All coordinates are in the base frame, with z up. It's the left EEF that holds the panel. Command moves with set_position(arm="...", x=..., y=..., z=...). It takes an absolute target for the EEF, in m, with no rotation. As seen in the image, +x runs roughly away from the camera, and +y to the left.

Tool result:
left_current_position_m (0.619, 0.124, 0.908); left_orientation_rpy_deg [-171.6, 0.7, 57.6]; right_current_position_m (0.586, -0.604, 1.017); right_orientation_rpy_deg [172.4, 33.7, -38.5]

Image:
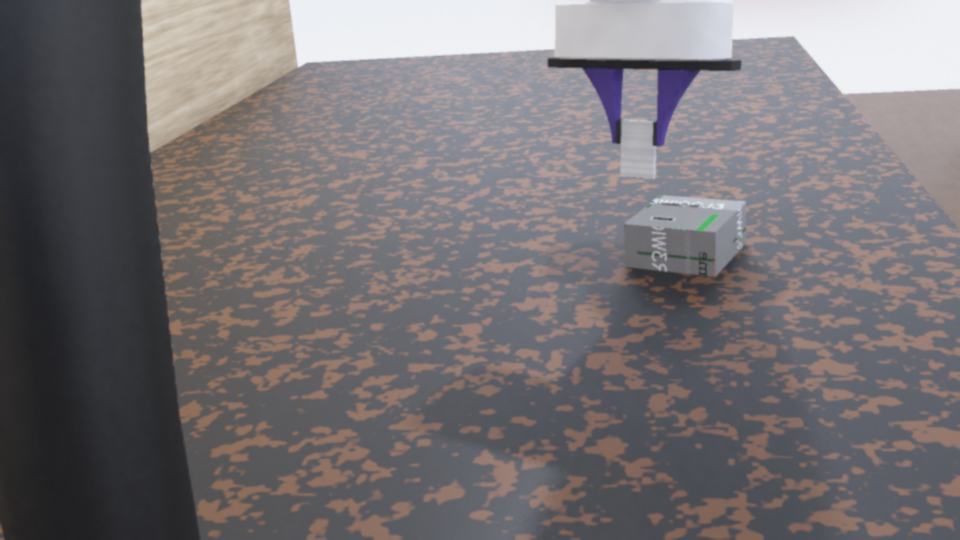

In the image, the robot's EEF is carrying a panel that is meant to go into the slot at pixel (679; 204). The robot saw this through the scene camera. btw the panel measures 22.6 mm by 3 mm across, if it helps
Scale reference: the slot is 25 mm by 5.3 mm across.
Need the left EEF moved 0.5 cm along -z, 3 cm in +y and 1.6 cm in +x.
set_position(arm="left", x=0.635, y=0.154, z=0.903)
